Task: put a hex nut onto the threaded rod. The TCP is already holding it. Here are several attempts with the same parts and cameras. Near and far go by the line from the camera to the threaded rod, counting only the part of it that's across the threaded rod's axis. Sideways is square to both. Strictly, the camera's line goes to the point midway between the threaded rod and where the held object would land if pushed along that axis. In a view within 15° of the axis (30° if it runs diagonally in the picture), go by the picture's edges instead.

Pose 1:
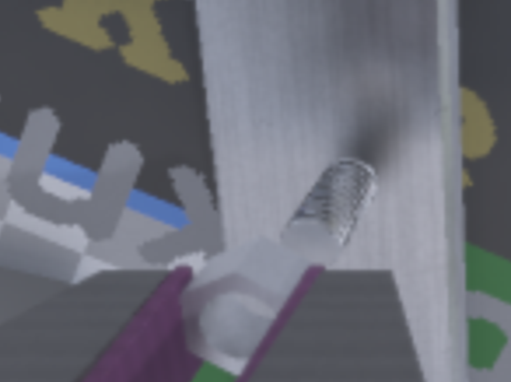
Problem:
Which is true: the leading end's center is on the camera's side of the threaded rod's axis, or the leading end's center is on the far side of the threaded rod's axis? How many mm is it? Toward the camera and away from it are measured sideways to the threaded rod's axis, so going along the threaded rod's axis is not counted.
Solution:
1.5 mm to the camera's side
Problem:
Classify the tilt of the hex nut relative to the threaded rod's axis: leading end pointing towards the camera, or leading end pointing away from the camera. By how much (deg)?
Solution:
0°
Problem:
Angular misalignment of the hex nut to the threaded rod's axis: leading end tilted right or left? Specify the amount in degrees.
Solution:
1° right
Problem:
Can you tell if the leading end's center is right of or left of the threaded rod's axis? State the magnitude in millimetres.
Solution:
1.0 mm left
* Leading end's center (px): [269, 286]

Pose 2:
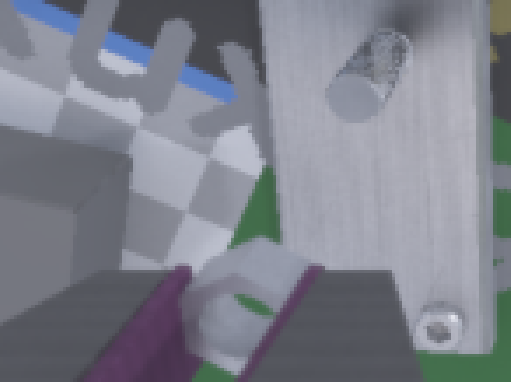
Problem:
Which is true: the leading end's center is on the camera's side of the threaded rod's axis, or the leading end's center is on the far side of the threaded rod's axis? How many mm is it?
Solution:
5.3 mm to the far side
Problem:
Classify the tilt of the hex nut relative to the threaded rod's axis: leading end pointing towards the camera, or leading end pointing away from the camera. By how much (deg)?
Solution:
0°
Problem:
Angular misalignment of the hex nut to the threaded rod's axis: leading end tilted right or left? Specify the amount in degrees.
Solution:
0°
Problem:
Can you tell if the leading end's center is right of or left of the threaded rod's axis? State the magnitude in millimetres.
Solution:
3.5 mm right
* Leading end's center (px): [268, 286]

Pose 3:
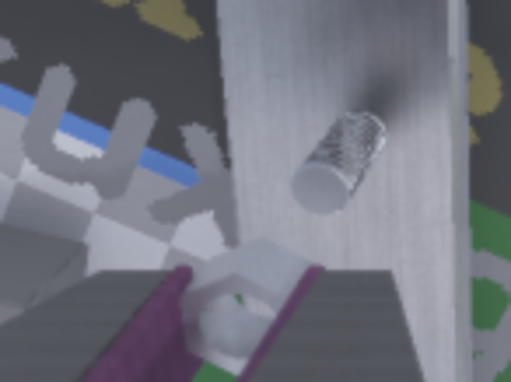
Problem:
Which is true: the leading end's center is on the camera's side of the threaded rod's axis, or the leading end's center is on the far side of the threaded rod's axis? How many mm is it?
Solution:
1.7 mm to the far side
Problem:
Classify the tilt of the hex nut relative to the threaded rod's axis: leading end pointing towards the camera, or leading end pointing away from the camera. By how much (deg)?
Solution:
2° towards
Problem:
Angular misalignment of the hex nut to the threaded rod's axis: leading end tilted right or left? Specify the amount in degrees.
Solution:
1° left
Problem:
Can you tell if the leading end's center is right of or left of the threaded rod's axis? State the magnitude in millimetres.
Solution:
1.2 mm right
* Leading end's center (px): [268, 286]

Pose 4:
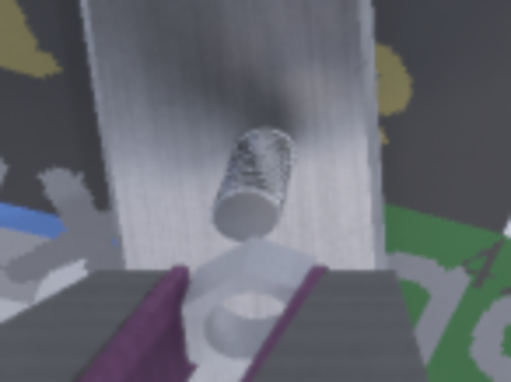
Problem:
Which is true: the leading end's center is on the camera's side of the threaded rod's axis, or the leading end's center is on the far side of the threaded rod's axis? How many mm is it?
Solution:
2.2 mm to the far side
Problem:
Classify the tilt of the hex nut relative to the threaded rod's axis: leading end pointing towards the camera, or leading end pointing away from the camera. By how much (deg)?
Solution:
0°
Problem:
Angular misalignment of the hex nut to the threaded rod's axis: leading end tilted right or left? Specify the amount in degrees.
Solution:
0°
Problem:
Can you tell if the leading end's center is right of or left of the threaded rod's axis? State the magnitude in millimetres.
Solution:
2.8 mm right
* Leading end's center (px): [259, 286]

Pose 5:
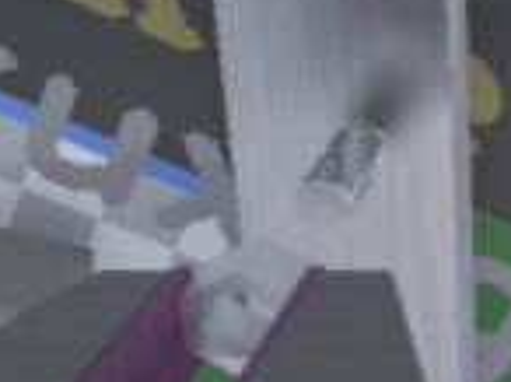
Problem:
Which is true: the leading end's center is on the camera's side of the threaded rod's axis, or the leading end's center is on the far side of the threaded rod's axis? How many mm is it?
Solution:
0.0 mm
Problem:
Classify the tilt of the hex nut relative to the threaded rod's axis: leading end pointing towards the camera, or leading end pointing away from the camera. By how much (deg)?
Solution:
0°
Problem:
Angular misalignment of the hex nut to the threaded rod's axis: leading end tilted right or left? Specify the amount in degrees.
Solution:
0°
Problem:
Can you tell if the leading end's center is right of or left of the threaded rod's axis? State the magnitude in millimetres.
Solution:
0.0 mm
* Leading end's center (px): [268, 286]

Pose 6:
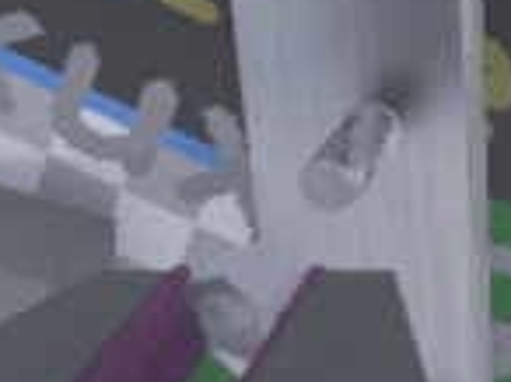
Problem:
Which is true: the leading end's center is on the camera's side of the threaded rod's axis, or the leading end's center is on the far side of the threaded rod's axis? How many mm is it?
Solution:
2.9 mm to the far side
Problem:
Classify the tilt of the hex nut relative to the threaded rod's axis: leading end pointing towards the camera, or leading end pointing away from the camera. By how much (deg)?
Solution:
10° towards
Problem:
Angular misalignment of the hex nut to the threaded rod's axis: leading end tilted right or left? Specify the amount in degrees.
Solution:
10° right
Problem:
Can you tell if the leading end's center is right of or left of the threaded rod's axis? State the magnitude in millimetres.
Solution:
1.8 mm right
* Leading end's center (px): [275, 286]

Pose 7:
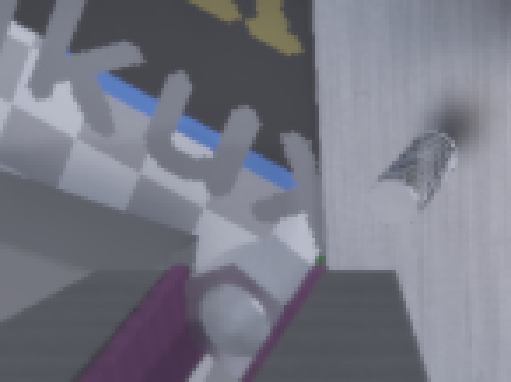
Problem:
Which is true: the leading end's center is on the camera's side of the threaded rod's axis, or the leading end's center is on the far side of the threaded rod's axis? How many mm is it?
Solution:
2.0 mm to the camera's side
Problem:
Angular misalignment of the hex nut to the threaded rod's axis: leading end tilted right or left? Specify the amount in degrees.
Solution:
8° right
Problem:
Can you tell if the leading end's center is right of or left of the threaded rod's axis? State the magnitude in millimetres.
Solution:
3.0 mm left
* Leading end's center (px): [277, 288]

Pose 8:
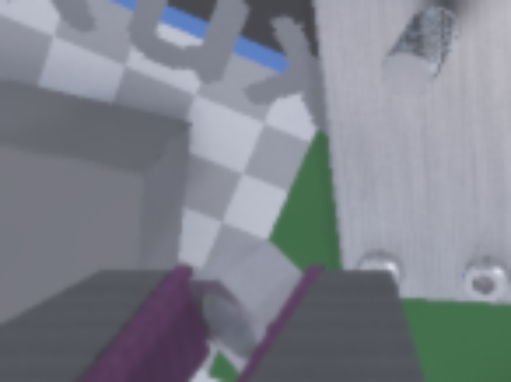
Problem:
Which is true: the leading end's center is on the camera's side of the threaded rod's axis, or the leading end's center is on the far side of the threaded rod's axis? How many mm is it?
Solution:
4.3 mm to the far side
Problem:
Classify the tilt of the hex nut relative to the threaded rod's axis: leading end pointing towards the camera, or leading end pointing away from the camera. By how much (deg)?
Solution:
17° towards
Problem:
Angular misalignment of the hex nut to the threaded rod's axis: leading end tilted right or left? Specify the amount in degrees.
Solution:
22° right
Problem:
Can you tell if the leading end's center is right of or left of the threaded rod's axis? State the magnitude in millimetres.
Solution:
0.0 mm
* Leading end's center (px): [281, 287]
